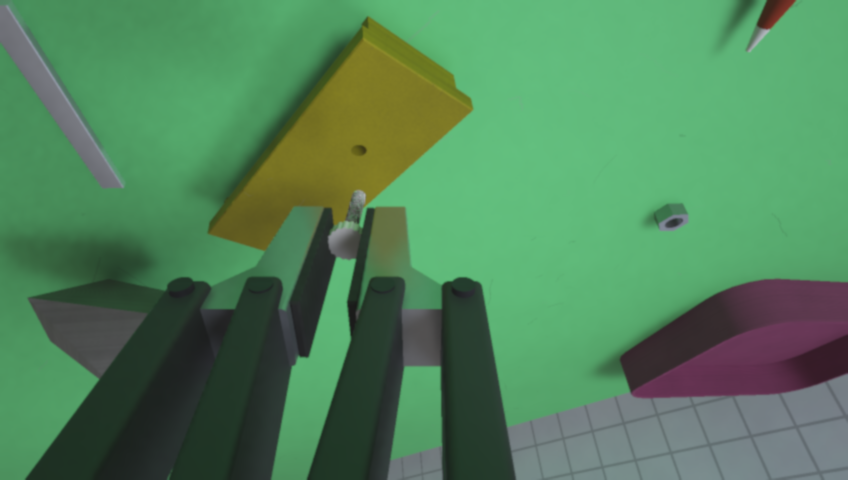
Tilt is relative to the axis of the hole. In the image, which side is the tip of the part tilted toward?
Right
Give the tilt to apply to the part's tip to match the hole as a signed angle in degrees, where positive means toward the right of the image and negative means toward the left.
-7.2°
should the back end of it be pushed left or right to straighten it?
right
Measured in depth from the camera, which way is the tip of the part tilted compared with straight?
Away from the camera
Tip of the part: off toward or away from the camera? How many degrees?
Away, 24.0°
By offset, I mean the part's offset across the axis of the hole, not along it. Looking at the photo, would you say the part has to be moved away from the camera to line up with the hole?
Yes
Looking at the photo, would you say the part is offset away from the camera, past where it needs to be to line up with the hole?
No
